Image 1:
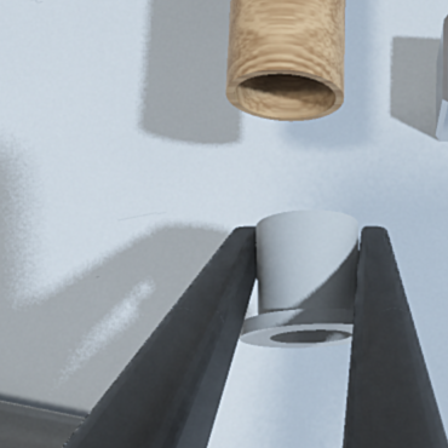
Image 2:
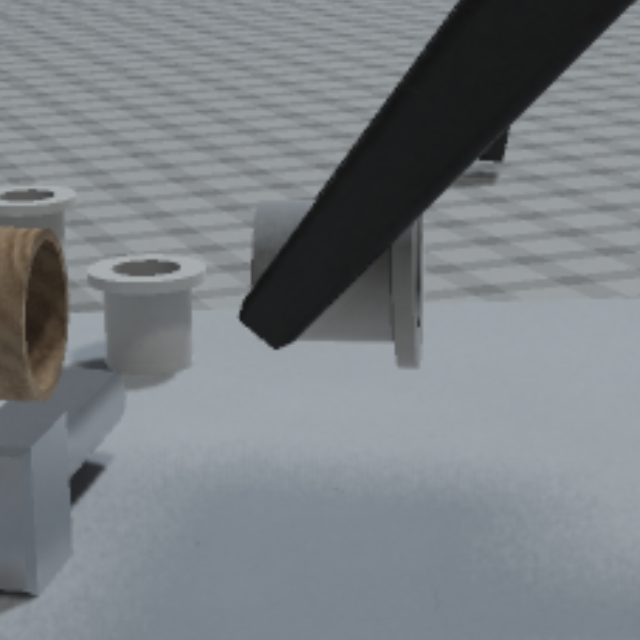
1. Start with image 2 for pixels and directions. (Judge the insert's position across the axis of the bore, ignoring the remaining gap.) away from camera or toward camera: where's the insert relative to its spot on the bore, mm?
away from camera, 3.0 mm
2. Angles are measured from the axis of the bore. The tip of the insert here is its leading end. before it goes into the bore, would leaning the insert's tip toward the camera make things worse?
yes
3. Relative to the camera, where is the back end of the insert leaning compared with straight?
Away from the camera
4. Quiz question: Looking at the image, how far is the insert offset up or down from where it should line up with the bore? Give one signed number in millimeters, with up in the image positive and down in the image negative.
+5.2 mm
